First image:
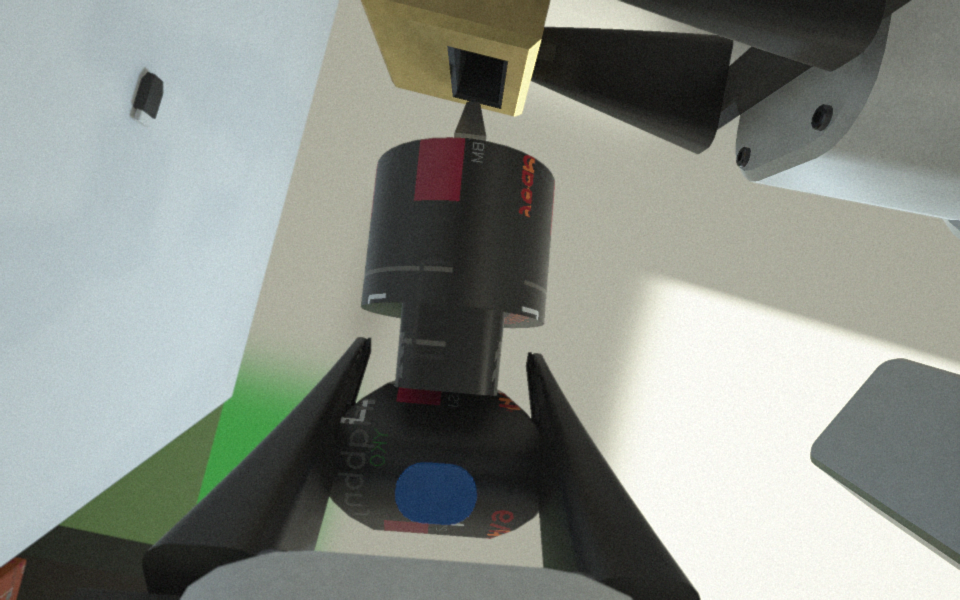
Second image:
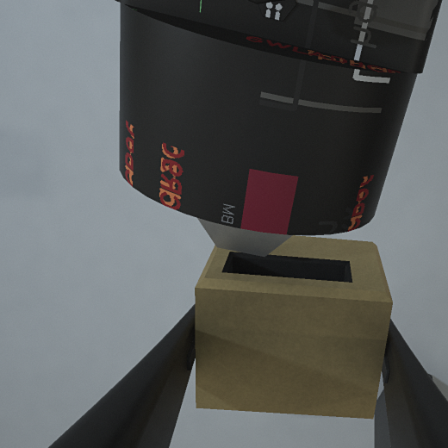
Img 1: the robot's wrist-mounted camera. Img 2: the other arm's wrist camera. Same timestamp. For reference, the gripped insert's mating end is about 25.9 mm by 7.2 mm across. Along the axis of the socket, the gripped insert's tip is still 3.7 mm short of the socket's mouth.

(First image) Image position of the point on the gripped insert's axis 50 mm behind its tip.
(453, 313)
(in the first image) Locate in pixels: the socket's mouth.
(477, 81)
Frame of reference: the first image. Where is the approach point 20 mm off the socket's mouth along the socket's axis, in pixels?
(456, 167)
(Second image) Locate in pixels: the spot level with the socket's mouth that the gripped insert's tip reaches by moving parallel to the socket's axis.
(241, 262)
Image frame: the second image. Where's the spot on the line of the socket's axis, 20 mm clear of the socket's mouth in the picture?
(294, 189)
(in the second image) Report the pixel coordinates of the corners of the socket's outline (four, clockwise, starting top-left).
(233, 253), (346, 262), (348, 280), (226, 270)
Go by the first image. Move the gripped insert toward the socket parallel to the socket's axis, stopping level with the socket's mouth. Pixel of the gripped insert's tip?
(476, 97)
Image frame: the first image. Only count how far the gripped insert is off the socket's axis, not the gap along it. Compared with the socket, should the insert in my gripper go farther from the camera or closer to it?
It should go closer to the camera.
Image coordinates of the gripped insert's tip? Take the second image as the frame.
(242, 248)
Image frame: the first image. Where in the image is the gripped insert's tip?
(472, 112)
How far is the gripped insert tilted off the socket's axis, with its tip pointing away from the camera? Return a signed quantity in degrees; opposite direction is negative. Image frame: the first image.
8
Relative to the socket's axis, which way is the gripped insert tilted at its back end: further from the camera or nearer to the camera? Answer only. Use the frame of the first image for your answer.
nearer
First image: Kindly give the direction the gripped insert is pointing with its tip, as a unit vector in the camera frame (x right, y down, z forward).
[0.09, -0.99, 0.11]
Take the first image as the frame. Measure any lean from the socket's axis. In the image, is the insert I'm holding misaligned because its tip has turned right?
No
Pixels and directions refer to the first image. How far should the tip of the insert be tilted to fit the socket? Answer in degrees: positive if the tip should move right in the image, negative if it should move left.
+8°
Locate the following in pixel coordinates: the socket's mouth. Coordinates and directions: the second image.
(288, 266)
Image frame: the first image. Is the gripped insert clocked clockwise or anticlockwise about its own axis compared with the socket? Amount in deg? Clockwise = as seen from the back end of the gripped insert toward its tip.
clockwise, 1°
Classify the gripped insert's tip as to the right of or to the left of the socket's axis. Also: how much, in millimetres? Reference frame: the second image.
left, 11.7 mm
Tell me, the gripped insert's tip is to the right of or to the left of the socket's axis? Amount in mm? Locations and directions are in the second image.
left, 11.7 mm
